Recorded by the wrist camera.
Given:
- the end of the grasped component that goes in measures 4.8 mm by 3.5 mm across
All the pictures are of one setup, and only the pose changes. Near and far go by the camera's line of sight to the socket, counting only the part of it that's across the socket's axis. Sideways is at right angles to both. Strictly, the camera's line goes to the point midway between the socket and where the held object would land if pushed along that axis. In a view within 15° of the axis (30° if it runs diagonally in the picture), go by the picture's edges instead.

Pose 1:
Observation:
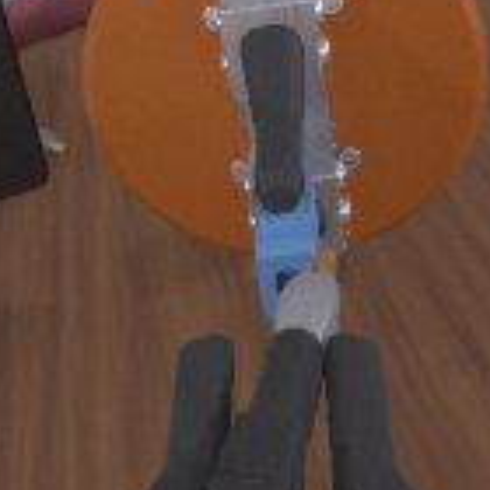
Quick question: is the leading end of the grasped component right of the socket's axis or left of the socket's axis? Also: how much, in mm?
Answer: right, 4.6 mm

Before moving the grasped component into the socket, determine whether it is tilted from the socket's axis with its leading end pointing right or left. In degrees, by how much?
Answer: right, 11 degrees

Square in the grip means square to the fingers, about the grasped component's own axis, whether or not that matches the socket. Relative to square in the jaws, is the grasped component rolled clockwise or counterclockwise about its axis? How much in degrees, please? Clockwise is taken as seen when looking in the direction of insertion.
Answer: 0 degrees

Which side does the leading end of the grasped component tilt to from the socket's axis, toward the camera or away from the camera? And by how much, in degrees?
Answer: away, 4 degrees

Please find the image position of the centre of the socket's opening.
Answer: (290, 284)

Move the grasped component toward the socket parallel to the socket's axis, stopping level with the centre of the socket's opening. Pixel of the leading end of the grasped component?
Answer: (323, 257)

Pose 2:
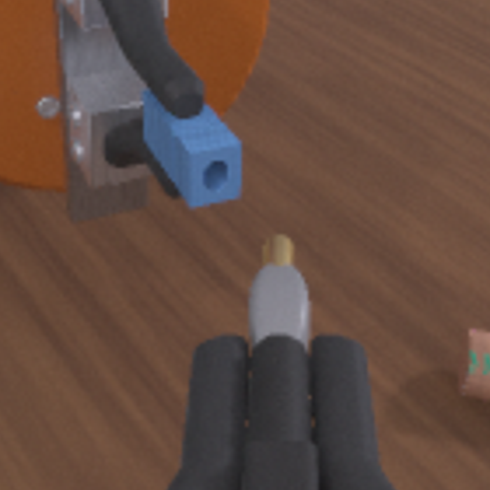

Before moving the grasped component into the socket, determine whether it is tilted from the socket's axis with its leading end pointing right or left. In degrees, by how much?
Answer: right, 21 degrees

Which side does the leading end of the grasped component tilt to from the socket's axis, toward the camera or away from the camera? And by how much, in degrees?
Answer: away, 13 degrees

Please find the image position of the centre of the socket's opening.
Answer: (216, 175)

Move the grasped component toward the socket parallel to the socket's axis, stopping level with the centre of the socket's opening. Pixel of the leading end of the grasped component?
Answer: (215, 169)

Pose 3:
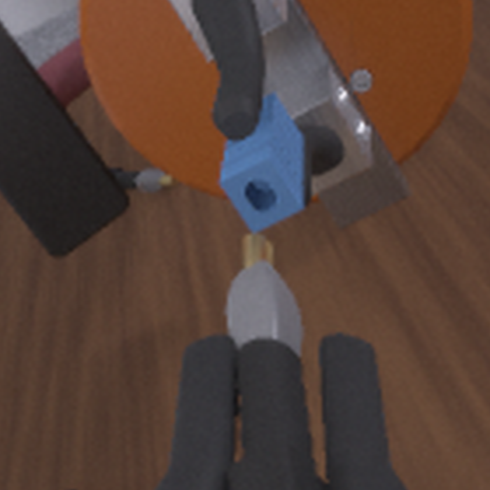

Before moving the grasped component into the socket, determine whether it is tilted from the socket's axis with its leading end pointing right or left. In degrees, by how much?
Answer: left, 7 degrees

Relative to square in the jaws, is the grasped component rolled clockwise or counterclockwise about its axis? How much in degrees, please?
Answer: counterclockwise, 31 degrees

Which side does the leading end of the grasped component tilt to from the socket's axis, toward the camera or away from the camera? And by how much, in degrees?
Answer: toward, 5 degrees

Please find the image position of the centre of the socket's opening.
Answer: (261, 196)

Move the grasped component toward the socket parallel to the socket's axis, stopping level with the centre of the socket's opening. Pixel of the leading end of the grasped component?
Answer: (260, 204)

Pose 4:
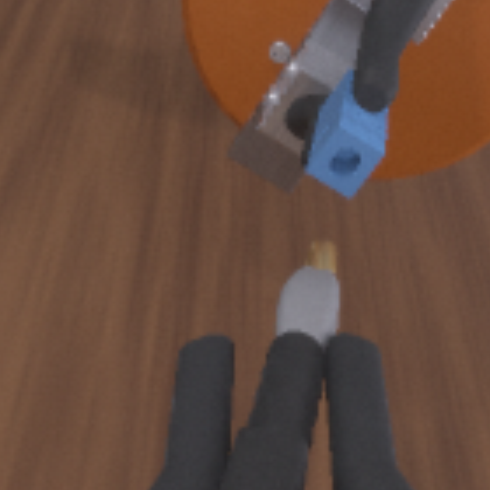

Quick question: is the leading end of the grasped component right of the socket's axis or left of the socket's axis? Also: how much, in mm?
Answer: left, 1.0 mm

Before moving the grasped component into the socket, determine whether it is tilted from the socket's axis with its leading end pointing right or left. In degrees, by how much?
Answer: right, 3 degrees

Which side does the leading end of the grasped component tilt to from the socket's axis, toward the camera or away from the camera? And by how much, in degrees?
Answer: toward, 1 degree

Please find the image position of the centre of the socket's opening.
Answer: (344, 163)

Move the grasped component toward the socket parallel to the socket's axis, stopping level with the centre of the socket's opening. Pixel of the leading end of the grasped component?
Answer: (336, 175)

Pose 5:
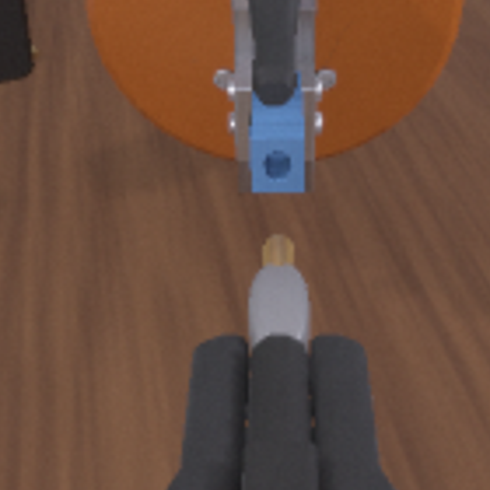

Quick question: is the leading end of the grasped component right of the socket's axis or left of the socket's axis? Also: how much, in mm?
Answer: 0.0 mm

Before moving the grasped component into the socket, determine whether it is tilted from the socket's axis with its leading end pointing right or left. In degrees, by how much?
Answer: 0 degrees

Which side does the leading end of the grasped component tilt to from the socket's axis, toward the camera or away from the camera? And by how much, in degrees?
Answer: 0 degrees

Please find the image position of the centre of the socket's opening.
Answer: (277, 166)

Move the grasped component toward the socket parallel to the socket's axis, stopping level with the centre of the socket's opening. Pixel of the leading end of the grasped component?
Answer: (277, 166)

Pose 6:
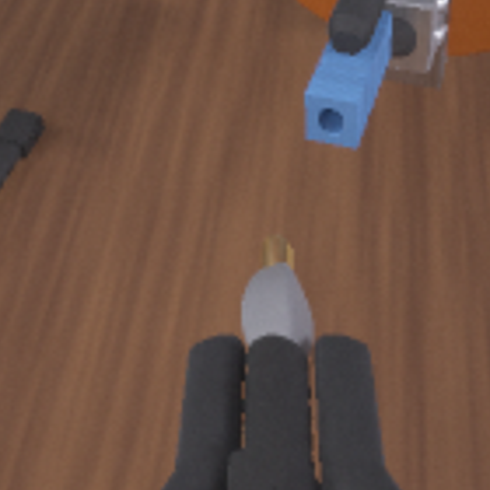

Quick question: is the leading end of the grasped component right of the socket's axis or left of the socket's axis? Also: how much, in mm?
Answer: left, 0.4 mm

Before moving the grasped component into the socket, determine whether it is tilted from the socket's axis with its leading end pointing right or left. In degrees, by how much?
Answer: left, 13 degrees

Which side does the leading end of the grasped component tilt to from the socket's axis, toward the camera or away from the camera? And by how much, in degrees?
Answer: away, 20 degrees

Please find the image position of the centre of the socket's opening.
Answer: (331, 121)

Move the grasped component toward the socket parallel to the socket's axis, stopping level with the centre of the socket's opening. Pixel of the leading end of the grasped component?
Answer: (331, 116)
